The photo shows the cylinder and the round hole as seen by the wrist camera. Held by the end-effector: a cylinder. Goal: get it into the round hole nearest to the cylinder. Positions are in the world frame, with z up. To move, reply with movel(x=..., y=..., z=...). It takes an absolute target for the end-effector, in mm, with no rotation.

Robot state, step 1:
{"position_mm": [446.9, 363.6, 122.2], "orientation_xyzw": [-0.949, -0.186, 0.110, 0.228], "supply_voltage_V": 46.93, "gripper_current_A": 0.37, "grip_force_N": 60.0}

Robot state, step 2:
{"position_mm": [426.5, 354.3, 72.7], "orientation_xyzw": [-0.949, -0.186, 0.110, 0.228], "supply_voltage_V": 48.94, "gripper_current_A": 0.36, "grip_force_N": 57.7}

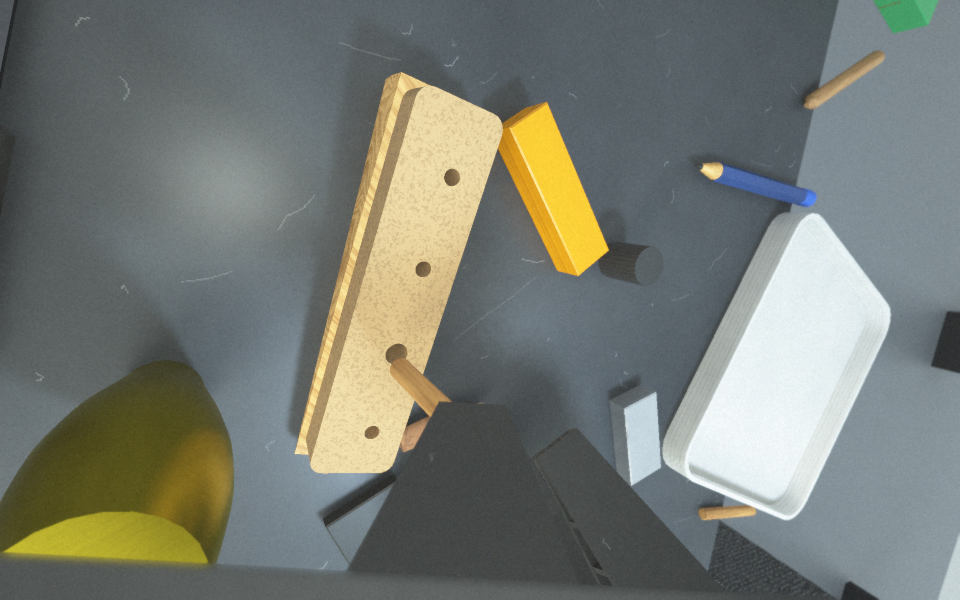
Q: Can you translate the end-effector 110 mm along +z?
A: movel(x=426.5, y=354.3, z=182.7)

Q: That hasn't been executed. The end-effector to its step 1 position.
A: movel(x=446.9, y=363.6, z=122.2)
